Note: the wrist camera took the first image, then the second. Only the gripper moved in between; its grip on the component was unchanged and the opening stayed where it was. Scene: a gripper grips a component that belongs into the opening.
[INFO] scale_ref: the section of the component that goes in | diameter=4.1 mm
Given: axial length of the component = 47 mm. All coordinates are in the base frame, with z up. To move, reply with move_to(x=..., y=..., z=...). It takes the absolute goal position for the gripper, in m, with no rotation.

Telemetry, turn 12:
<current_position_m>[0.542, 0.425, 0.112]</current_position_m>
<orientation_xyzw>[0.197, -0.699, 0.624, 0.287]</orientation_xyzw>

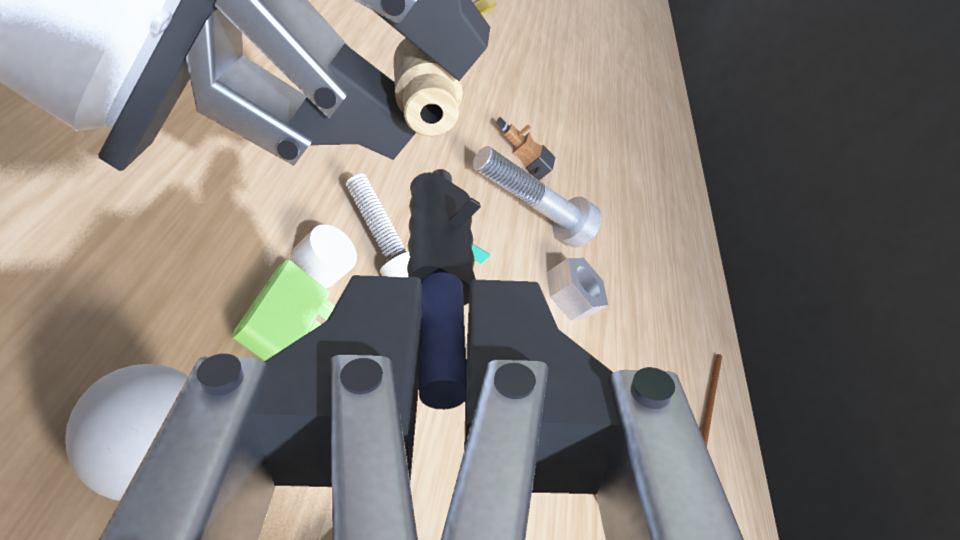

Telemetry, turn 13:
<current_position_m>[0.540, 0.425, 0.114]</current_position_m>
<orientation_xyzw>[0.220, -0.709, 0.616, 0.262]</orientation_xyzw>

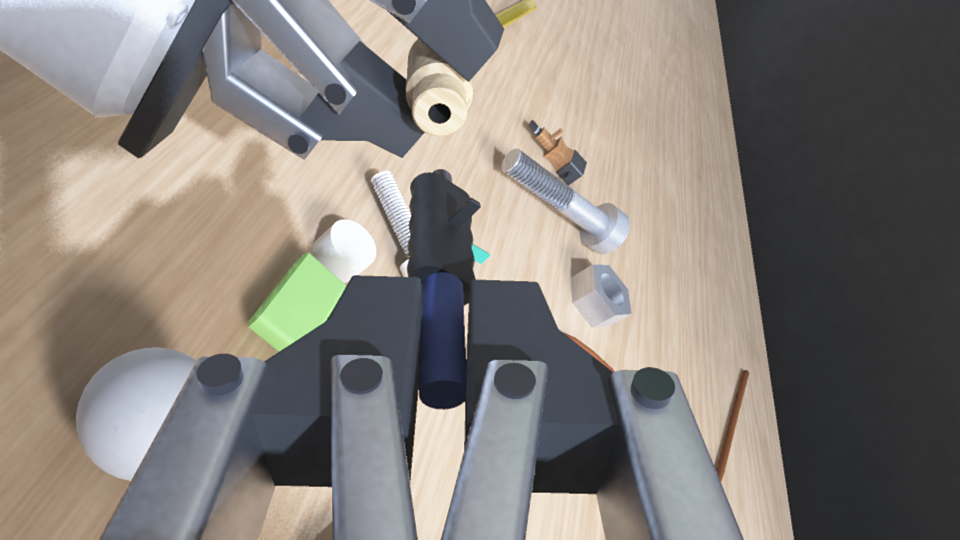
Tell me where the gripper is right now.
[0.540, 0.425, 0.114]
